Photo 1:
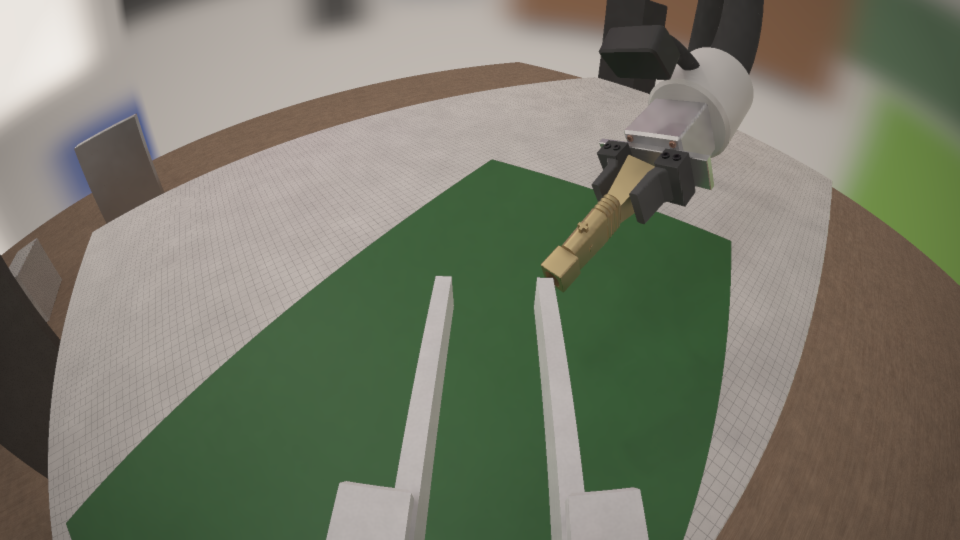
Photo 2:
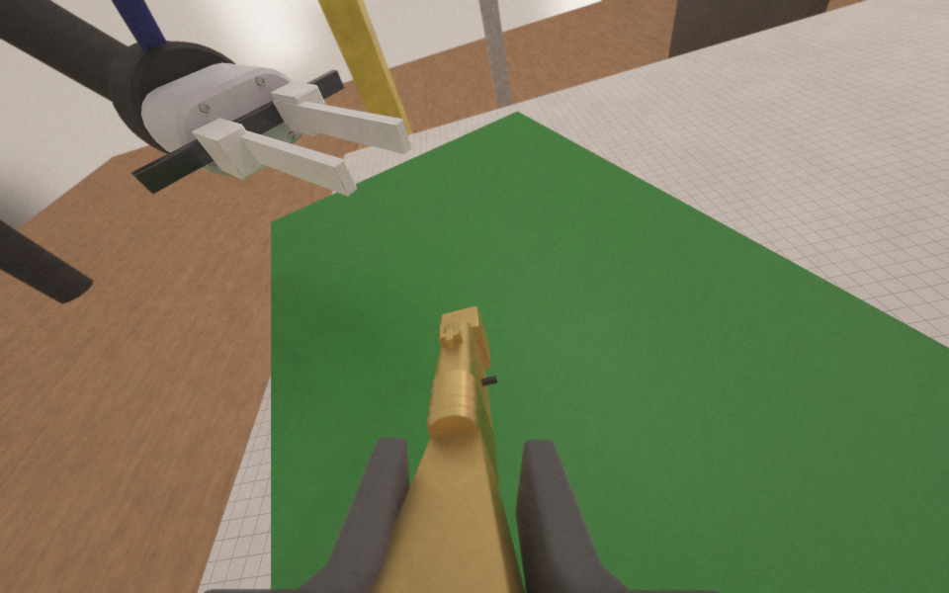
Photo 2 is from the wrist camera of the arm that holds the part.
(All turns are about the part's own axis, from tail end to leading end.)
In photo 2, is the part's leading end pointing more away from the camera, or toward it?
away
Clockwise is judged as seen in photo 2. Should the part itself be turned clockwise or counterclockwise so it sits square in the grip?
clockwise
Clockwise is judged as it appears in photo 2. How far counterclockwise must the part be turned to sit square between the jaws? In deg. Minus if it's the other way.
-17
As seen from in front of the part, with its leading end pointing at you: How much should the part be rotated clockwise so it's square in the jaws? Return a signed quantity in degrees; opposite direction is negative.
-17
